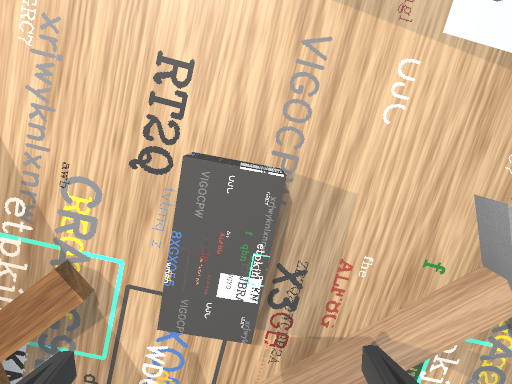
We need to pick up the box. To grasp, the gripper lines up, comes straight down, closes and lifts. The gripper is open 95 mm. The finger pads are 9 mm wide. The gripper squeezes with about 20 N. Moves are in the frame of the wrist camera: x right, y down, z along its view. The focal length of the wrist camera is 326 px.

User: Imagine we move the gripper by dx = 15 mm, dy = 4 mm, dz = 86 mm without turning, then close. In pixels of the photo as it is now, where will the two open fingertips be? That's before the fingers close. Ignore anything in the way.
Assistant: (181, 293) and (340, 290)

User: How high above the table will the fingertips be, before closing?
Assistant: 19 mm

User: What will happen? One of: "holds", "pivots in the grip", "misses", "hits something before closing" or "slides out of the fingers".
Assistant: hits something before closing
